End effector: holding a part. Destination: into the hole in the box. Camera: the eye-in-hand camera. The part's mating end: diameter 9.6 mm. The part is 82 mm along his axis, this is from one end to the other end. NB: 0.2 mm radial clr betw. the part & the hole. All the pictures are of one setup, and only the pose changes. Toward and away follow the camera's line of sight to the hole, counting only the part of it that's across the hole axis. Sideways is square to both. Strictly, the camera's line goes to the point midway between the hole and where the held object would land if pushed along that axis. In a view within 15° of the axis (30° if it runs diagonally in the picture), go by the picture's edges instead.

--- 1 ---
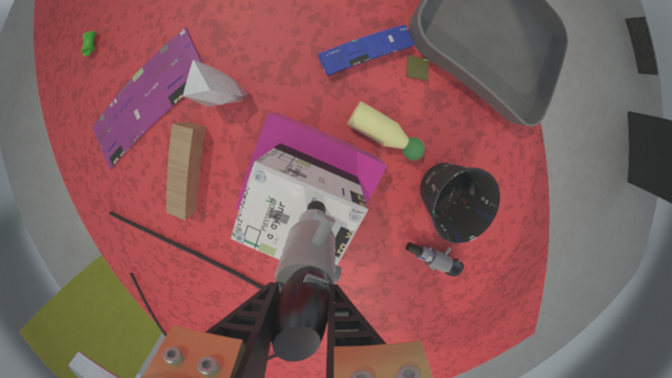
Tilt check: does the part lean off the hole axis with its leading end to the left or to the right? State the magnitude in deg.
0°
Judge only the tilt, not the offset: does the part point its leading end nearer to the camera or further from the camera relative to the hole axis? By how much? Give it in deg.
0°
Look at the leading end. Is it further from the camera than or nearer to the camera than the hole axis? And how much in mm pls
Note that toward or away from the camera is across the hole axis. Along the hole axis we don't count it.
0.0 mm
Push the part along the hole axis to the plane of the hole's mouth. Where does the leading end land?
(316, 209)

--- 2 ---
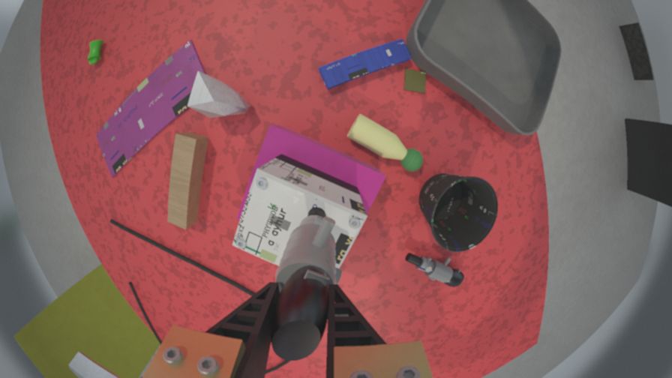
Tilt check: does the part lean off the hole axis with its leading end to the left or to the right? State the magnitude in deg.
0°
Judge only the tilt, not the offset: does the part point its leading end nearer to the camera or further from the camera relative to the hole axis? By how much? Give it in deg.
0°
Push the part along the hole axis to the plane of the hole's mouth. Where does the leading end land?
(316, 215)

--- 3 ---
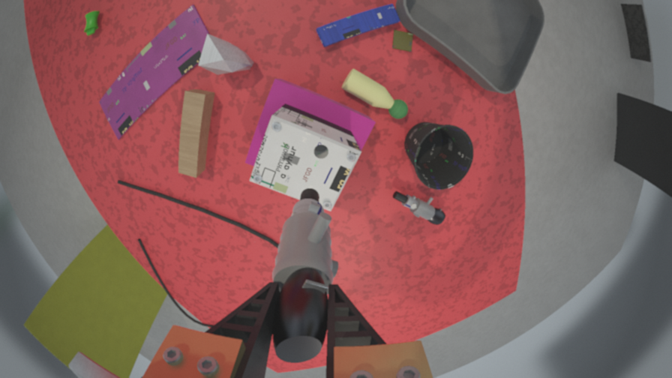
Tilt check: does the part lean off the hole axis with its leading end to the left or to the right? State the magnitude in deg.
Right, 1°
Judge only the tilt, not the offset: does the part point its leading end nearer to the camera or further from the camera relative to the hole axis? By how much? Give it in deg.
Further, 1°
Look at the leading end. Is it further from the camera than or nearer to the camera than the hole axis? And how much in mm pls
Further, 9.7 mm
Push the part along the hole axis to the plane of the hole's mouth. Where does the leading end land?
(312, 165)

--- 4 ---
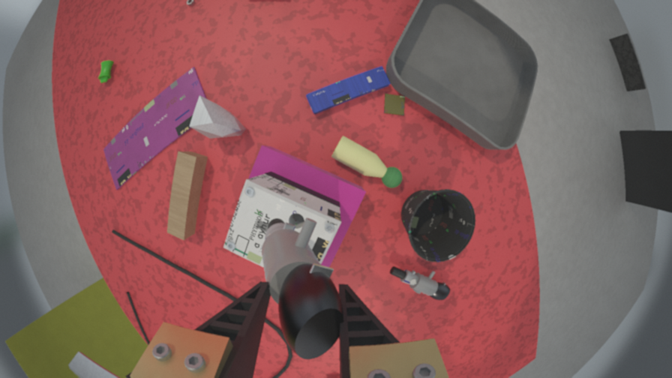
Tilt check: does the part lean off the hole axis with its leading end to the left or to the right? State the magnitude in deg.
Left, 19°
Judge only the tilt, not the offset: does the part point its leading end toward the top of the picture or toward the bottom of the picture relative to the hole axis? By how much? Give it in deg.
Up, 2°
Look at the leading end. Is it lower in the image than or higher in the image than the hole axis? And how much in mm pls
Higher, 2.5 mm
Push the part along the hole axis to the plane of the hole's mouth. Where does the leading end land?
(284, 216)

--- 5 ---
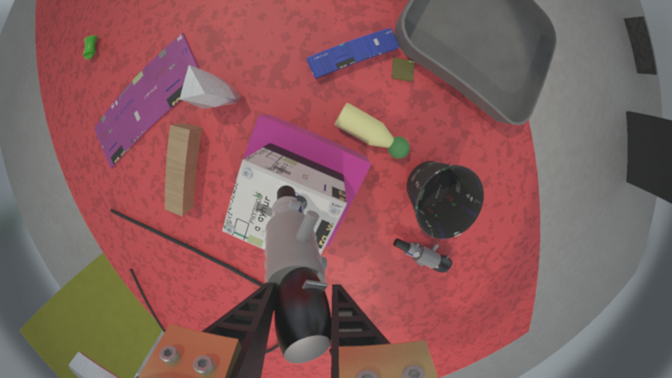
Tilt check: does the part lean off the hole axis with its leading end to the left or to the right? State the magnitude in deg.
Left, 15°
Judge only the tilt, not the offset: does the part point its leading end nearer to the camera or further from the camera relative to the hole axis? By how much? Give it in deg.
Nearer, 3°
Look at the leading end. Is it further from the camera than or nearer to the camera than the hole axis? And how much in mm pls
Nearer, 7.8 mm
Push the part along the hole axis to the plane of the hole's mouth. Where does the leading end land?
(290, 185)

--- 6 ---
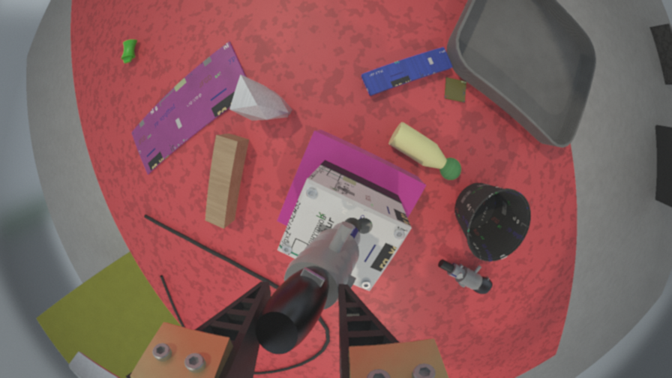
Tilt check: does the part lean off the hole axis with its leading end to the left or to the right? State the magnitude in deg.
Right, 10°
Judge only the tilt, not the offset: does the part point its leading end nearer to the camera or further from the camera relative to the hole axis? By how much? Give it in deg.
Further, 4°
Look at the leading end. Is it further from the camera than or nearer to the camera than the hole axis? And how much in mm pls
Nearer, 2.8 mm
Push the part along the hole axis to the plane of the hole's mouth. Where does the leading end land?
(353, 220)

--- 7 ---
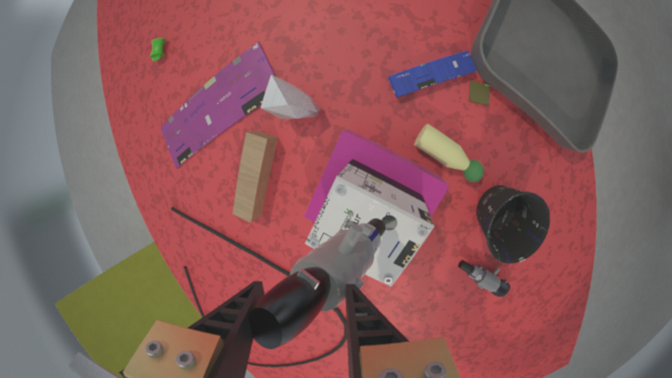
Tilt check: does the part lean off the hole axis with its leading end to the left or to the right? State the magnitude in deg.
Right, 15°
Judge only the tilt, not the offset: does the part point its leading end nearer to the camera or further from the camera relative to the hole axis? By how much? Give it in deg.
Further, 4°
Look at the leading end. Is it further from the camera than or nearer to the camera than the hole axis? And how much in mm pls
Nearer, 4.9 mm
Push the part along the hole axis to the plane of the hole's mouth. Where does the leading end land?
(378, 214)
